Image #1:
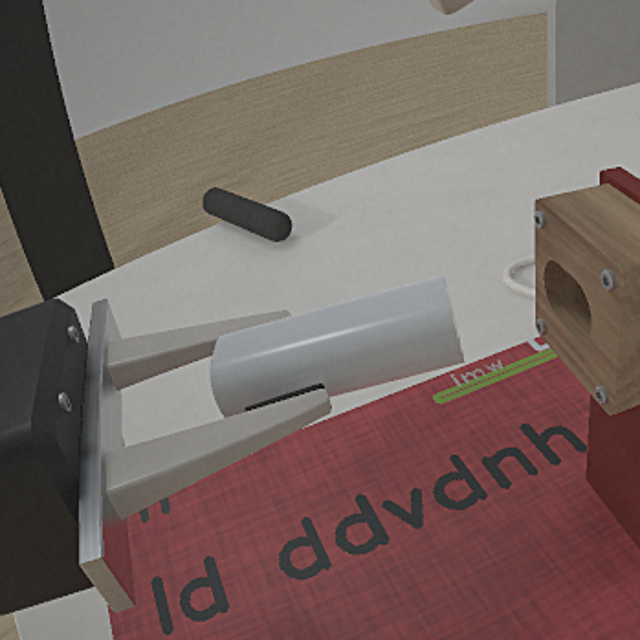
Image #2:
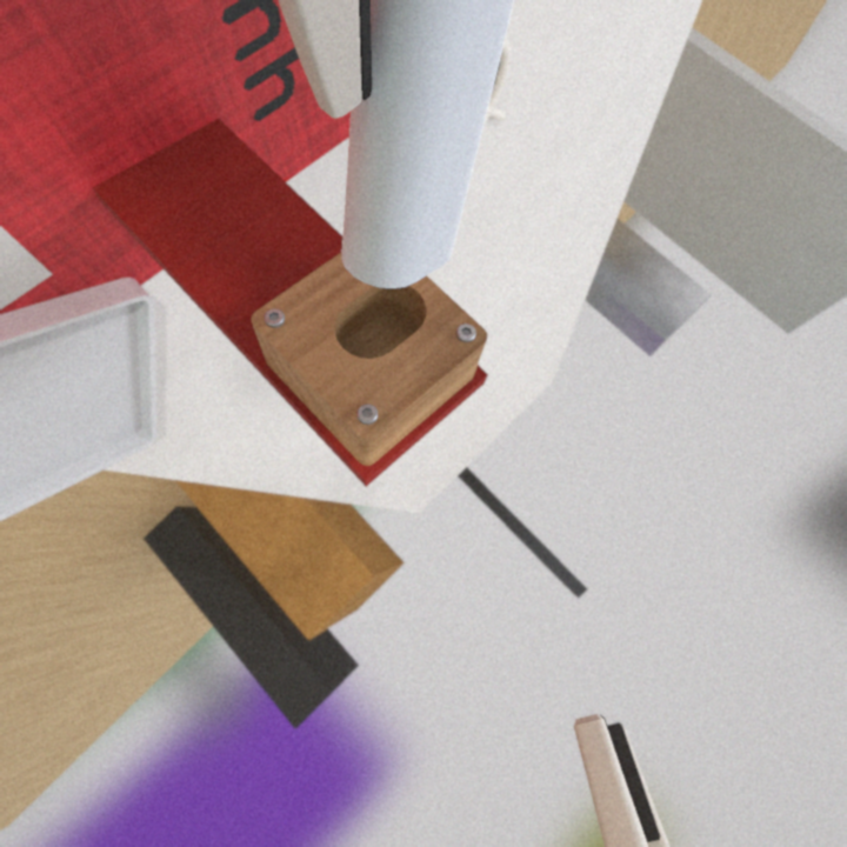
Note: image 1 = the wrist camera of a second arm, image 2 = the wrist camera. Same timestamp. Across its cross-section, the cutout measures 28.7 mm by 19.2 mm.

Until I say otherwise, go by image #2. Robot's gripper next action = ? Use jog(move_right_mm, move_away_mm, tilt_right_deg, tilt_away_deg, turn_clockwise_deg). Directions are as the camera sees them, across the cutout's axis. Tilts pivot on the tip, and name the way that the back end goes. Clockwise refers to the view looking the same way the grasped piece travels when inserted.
jog(-3.6, 3.4, -5, -15, 3)
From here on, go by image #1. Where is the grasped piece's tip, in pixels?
(454, 318)
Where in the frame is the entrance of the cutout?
(566, 299)
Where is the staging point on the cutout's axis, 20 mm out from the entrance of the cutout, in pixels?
(504, 318)
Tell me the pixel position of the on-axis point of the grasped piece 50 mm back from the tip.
(281, 363)
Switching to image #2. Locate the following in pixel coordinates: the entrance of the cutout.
(381, 318)
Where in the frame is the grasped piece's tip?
(398, 251)
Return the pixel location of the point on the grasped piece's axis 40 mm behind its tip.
(428, 60)
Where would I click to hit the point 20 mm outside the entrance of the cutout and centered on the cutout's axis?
(382, 277)
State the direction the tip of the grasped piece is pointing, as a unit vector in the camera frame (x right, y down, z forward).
[-0.17, 0.59, 0.79]
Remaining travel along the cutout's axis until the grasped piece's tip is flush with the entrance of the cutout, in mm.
34.7 mm
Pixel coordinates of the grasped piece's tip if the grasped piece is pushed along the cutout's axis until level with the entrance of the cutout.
(393, 330)
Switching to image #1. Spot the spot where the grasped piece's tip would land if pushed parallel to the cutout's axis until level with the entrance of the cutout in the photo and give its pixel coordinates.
(566, 285)
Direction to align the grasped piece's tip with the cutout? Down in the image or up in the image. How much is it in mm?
Down, 4.0 mm
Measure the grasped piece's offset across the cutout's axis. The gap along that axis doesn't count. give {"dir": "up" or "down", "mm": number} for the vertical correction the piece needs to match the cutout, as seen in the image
{"dir": "down", "mm": 4.0}
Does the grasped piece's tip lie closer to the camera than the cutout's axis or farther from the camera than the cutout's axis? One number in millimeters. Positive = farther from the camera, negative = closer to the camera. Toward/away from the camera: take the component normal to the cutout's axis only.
-2.8
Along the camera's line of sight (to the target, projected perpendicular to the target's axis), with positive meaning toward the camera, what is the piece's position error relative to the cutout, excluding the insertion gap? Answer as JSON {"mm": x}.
{"mm": 2.8}
